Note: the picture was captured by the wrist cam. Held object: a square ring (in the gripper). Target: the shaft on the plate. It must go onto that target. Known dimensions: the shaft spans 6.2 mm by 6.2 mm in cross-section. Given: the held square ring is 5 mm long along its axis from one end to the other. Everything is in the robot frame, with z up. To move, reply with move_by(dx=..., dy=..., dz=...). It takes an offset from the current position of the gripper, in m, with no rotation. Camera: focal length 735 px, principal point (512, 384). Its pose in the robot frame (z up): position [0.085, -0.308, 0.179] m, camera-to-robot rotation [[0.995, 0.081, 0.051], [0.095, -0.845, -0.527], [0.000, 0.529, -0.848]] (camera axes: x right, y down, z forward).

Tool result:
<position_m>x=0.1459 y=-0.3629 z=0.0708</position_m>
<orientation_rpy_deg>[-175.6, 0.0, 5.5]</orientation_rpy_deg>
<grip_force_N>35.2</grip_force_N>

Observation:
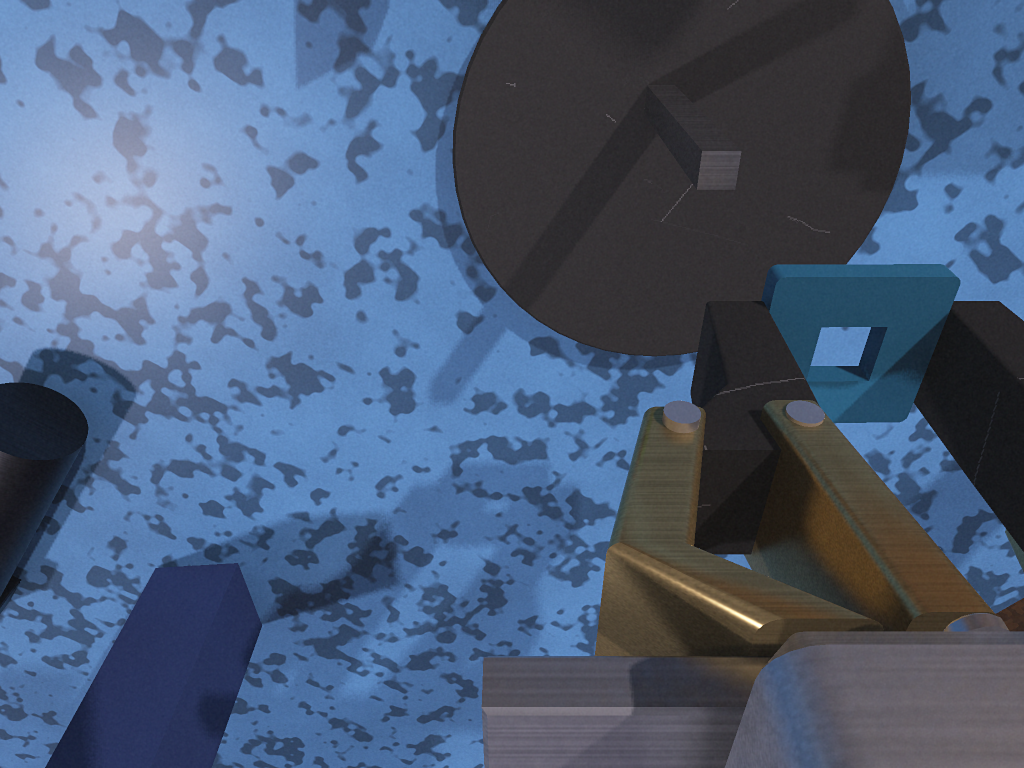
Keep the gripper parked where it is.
move_by(dx=0.0000, dy=0.0000, dz=0.0000)

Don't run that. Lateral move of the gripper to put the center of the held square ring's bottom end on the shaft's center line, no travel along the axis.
move_by(dx=-0.0247, dy=0.0246, dz=0.0000)
